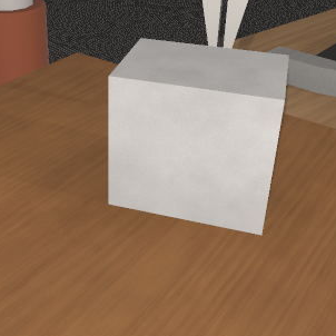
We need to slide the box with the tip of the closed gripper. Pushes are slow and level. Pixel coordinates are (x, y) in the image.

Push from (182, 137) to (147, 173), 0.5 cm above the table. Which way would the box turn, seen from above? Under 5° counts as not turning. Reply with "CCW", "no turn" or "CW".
CCW
